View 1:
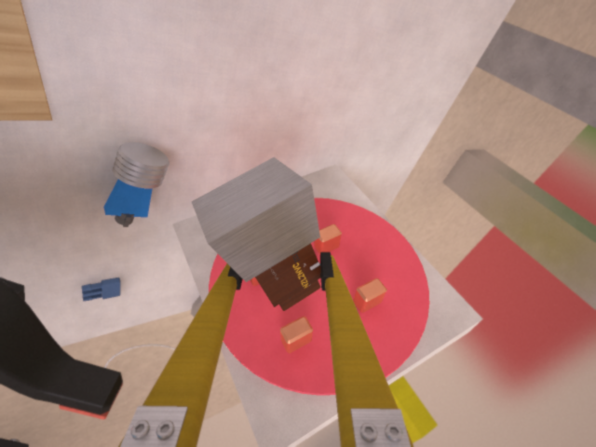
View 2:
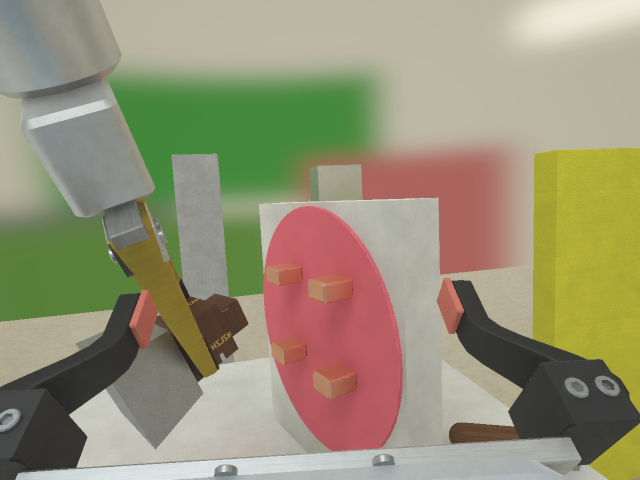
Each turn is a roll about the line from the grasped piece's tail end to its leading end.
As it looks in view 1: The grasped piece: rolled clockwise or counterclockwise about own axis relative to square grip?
Counterclockwise

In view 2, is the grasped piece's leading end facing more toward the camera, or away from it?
Away

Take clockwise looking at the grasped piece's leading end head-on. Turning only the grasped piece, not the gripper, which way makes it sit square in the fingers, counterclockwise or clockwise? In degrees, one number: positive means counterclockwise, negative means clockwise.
26.2

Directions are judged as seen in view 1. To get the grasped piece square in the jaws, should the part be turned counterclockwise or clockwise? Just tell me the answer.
Clockwise
